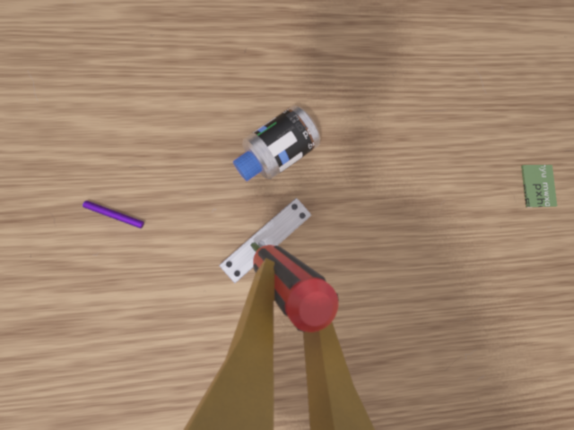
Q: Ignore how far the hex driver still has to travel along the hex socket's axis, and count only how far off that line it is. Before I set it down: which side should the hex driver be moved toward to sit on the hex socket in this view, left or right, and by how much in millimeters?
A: Right, 5.5 millimeters
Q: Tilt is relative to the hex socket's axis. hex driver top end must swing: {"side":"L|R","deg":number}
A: {"side":"L","deg":7}
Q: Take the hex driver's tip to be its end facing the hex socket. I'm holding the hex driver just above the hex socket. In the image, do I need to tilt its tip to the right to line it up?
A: Yes
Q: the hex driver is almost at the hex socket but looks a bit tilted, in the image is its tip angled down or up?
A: its tip is angled up.
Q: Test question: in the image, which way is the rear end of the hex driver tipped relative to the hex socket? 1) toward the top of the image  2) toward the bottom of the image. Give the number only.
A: 2
